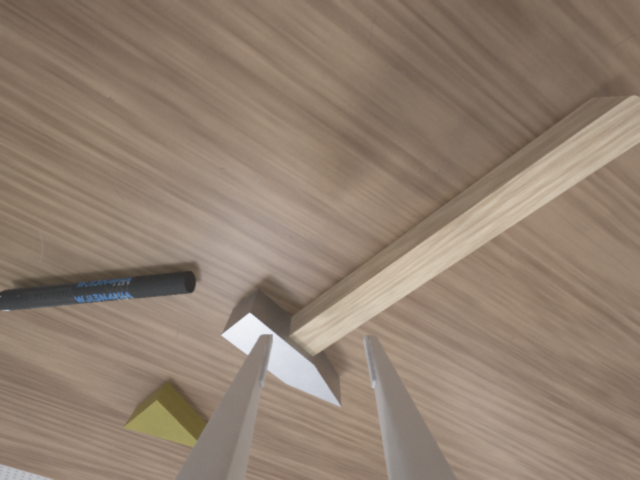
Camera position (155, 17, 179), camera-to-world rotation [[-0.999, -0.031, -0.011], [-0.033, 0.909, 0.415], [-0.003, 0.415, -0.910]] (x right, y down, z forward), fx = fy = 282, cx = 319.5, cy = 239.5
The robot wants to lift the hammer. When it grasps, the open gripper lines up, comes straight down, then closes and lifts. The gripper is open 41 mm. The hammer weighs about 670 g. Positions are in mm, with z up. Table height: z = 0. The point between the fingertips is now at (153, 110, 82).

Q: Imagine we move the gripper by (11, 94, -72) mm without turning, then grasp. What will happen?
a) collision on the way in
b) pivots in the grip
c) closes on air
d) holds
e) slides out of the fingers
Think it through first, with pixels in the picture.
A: Open fingertips: (276, 359) and (326, 360)
Their height above the table: 9 mm
Way in: clear.
The fingers overlap it by 20 mm from their tips.
Width at the pads: 35 mm
Once gripped, the pads press on it about 20° from head-on.
Weight: about 670 g
Center of mass: (300, 335), 31 mm horizontally from the middle of where it's gripped
That's more twist than the pads can resist.
Answer: b
